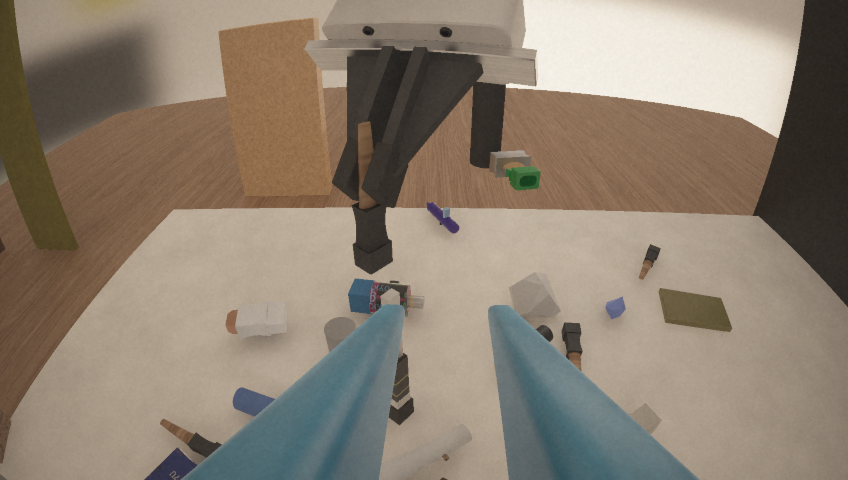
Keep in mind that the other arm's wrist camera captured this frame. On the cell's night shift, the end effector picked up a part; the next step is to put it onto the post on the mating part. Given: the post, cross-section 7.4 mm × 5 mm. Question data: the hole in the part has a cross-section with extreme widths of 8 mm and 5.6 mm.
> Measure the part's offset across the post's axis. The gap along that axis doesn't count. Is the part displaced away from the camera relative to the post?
No

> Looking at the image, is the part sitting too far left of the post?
Yes

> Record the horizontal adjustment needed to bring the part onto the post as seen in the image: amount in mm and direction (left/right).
5.9 mm right

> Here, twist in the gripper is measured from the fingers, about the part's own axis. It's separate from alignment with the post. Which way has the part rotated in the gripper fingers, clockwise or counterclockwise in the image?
Clockwise

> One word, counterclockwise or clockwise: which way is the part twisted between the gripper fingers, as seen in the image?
clockwise
